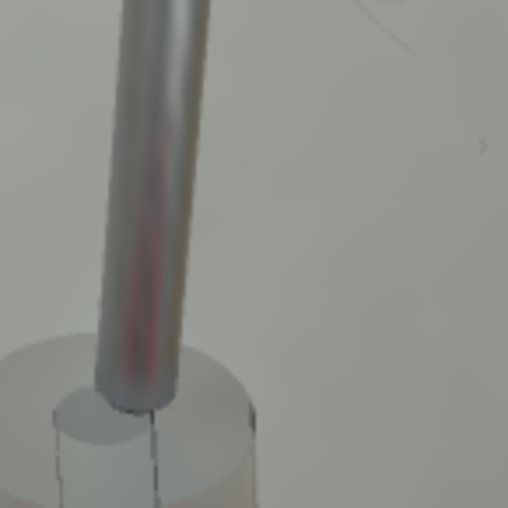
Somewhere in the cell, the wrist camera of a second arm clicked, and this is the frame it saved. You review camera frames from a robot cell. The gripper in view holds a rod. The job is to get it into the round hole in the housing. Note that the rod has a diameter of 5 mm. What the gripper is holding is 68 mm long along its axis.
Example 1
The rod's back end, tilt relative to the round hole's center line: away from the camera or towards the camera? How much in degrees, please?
Towards, 1 deg
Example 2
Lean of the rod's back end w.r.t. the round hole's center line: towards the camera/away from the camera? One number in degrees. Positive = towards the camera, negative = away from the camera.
1
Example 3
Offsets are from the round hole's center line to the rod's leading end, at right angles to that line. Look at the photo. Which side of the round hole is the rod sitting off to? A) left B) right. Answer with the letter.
B
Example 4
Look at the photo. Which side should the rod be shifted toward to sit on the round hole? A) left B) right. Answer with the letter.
A
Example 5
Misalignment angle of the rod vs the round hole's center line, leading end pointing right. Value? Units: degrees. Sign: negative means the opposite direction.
-7
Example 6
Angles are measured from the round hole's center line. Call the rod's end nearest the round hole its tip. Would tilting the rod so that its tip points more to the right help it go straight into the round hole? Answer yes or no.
yes
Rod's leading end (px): (134, 397)
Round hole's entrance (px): (103, 413)
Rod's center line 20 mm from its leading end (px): (159, 92)
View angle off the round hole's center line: 56 deg
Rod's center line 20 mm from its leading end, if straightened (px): (117, 90)
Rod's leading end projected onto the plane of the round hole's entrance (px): (135, 419)
